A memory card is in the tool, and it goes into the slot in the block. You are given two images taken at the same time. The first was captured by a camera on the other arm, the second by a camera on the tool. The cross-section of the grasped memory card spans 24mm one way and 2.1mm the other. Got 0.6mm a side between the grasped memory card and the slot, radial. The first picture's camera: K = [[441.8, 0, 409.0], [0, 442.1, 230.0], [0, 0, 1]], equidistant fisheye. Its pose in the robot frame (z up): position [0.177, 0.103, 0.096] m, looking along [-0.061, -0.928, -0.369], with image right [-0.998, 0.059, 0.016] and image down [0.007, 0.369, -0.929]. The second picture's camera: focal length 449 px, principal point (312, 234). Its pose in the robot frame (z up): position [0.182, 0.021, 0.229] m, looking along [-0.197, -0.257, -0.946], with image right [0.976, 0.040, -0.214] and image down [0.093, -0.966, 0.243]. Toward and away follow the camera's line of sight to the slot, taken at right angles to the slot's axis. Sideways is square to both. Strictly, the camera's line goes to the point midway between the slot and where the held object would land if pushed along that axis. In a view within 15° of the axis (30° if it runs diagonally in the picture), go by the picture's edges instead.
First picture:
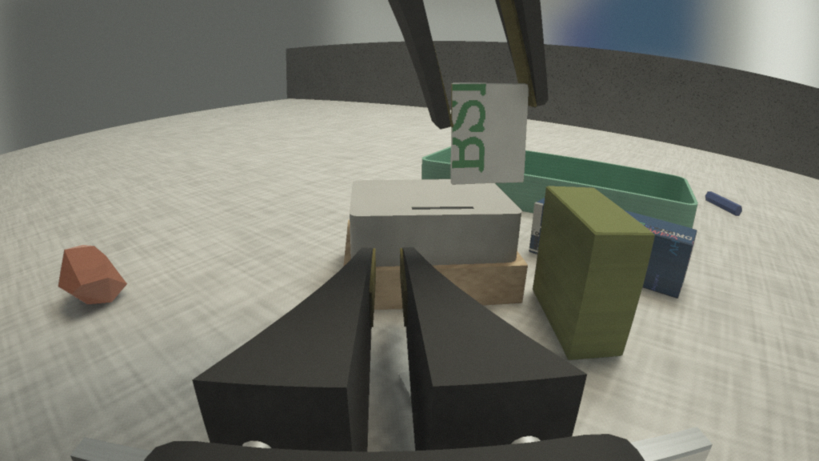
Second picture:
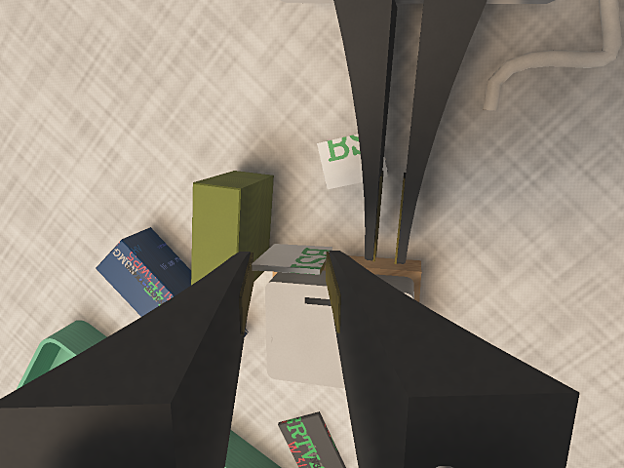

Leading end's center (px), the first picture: (487, 182)
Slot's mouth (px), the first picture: (443, 207)
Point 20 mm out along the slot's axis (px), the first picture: (445, 158)
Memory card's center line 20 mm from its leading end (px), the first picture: (489, 121)
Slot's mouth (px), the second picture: (331, 302)
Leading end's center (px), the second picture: (303, 247)
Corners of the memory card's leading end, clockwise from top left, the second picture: (274, 243), (332, 246), (332, 251), (274, 248)
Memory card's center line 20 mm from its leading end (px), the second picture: (292, 260)
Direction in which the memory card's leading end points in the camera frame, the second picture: [0.17, -0.20, 0.96]
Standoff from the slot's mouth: 19.2 mm
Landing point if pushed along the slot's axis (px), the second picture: (313, 236)
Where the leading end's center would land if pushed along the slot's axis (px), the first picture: (483, 237)
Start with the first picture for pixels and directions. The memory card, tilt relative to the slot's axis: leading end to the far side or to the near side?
Far side
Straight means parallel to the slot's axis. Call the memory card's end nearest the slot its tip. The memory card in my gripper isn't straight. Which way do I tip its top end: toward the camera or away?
Away from the camera.
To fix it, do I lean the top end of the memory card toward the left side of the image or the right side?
Right side
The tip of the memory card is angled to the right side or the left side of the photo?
It is angled to the right side.
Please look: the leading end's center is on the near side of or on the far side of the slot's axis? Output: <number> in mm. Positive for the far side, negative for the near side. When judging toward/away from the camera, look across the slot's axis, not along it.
-28.6
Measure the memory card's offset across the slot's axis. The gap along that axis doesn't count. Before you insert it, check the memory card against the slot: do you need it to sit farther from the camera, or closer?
Farther
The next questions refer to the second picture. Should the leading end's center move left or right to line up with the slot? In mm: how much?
22.6 mm right
